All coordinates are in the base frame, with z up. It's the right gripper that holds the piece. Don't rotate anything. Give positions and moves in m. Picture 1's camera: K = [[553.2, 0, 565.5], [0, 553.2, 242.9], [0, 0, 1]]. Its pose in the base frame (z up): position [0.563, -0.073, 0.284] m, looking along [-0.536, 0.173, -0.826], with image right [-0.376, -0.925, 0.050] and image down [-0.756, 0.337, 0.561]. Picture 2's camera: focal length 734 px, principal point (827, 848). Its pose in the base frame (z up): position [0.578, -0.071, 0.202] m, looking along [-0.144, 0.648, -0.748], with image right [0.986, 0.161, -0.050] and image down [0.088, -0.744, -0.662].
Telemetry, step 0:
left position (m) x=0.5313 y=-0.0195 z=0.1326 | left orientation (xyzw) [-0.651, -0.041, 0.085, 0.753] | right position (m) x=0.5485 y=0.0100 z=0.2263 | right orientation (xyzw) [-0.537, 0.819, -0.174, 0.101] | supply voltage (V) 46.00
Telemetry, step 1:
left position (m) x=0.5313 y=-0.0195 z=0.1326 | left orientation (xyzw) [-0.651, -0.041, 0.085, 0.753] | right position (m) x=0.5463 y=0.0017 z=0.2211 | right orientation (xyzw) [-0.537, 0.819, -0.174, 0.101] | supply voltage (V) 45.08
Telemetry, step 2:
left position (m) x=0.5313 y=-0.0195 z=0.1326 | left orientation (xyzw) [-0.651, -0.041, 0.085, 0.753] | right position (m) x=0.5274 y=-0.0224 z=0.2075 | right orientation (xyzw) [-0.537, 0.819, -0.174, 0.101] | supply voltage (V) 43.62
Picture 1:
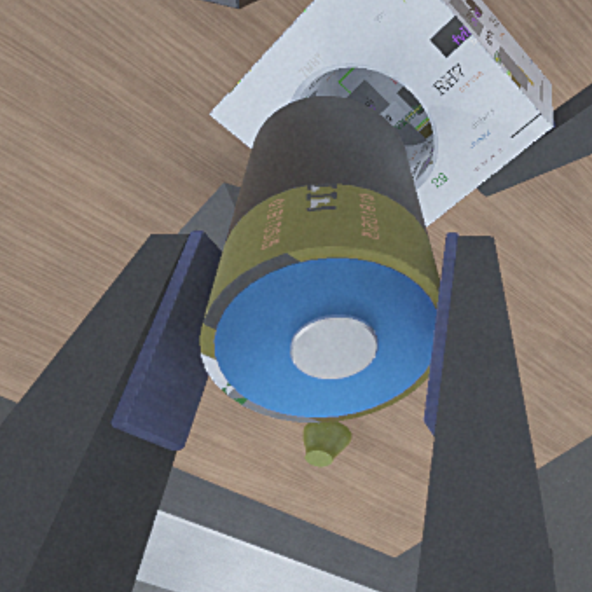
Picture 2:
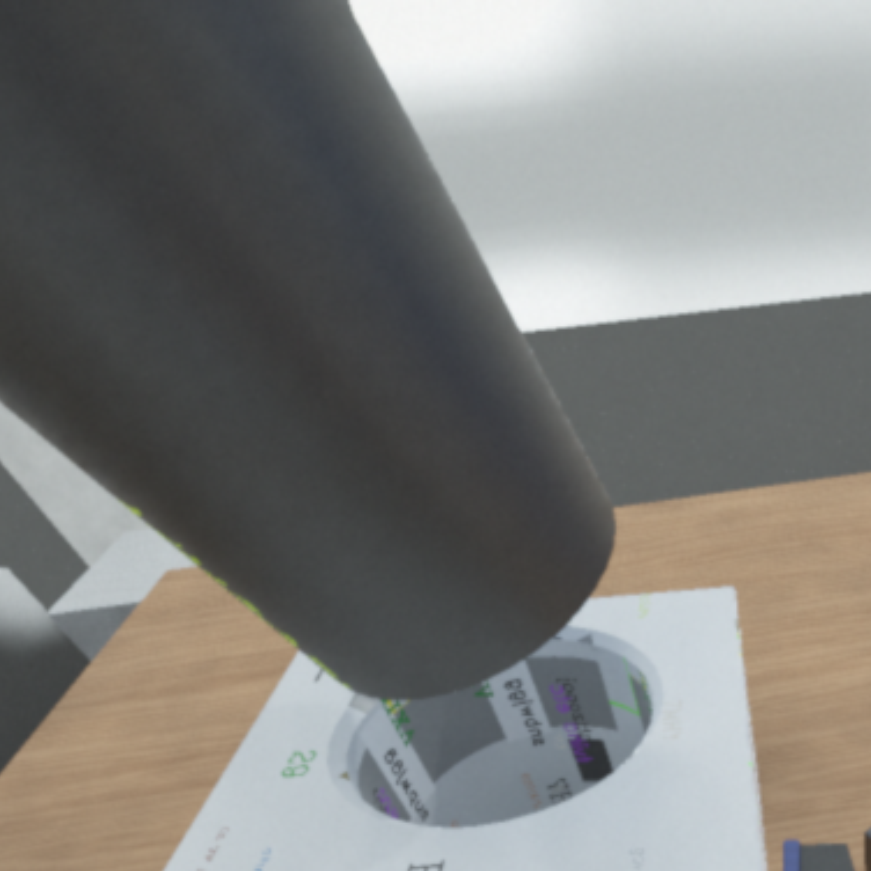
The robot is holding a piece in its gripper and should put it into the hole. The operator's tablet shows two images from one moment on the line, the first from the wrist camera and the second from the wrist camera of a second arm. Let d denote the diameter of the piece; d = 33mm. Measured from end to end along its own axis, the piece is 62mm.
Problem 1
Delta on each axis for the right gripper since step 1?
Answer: x=-0.0189 y=-0.0241 z=-0.0136
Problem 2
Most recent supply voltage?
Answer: 43.62 V
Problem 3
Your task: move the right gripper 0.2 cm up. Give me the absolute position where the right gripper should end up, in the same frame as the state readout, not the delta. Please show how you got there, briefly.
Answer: Now at x=0.5274 y=-0.0224 z=0.2075
Move by x=0.0000 y=0.0000 z=0.0020
x: 0.5274 + 0.0000 = 0.5274
y: -0.0224 + 0.0000 = -0.0224
z: 0.2075 + 0.0020 = 0.2095
Answer: x=0.5274 y=-0.0224 z=0.2095
